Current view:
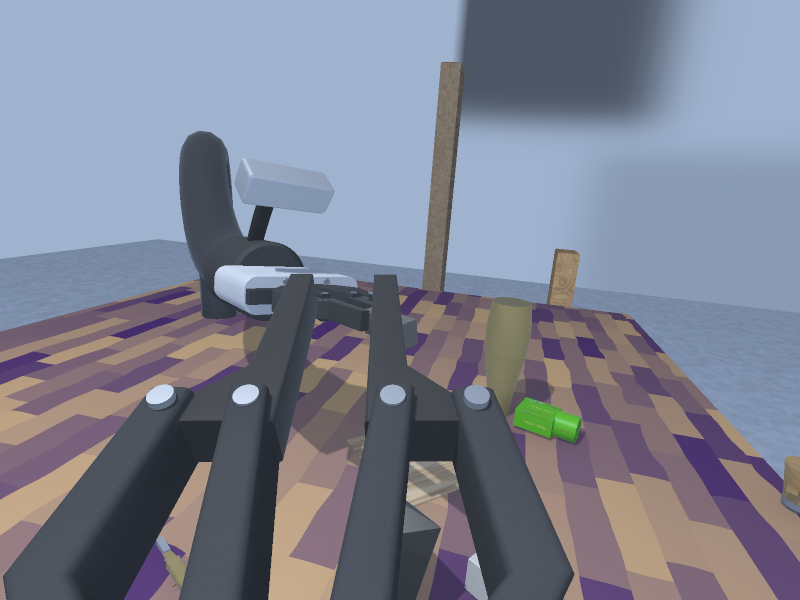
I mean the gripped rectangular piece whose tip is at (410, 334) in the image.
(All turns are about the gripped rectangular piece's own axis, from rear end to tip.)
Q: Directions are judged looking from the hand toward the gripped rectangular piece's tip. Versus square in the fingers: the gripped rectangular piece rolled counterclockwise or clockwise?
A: clockwise
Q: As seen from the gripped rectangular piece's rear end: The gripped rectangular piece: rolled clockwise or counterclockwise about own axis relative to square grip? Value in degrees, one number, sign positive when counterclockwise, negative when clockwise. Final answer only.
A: -14
